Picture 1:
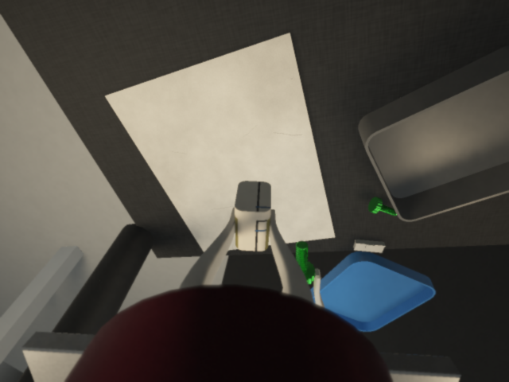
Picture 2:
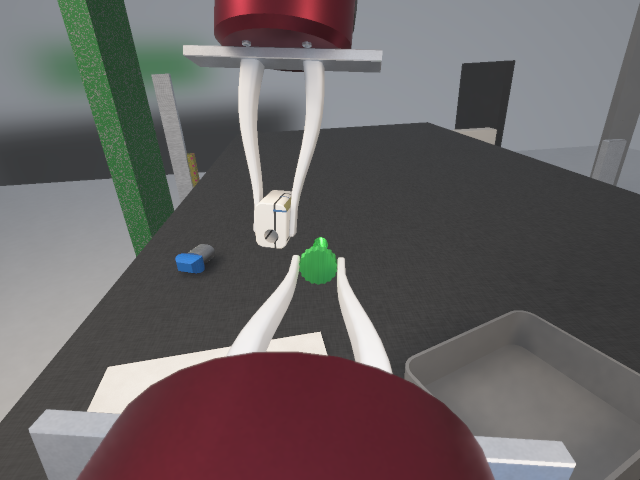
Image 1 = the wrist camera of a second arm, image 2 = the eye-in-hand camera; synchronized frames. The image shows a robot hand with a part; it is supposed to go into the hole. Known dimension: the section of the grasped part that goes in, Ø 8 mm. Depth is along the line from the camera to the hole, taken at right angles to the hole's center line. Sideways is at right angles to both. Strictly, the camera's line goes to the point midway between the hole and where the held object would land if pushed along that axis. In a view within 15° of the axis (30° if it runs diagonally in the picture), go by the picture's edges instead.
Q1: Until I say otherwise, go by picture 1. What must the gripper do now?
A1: Tilt the part's tail end 6 degrees to the left, pivoting on its leading end. Shift the part 32.3 mm to the left. Then push it straight in.
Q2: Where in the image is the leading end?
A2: [302, 244]
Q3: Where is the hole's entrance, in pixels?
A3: [253, 227]
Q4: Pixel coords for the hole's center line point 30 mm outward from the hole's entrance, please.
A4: [252, 258]
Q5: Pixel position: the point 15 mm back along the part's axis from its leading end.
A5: [301, 260]
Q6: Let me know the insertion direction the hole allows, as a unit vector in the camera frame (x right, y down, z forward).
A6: [0.02, -0.81, -0.58]
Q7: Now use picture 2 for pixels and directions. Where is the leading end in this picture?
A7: [320, 243]
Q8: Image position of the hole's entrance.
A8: [271, 236]
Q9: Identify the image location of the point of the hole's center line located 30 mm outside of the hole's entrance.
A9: [256, 257]
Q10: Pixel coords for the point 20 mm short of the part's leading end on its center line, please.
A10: [319, 258]
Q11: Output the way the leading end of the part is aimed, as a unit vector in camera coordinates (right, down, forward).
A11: [0.04, -0.39, 0.92]
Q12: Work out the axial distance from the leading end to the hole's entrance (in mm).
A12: 10.7
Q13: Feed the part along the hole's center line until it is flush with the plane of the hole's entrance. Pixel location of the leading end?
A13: [323, 236]
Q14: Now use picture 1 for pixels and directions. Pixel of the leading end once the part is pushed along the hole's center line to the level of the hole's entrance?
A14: [304, 232]
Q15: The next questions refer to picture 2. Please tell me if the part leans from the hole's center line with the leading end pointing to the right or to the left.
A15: left
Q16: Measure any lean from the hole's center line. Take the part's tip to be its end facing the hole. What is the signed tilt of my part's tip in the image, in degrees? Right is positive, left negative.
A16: -5°
